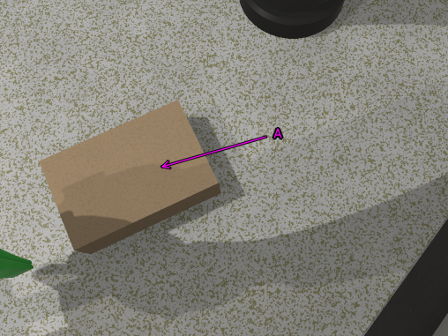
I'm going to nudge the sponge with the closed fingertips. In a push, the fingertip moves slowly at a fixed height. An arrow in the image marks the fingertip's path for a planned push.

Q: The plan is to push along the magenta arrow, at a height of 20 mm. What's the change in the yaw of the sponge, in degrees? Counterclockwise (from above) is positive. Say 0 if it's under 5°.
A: 0
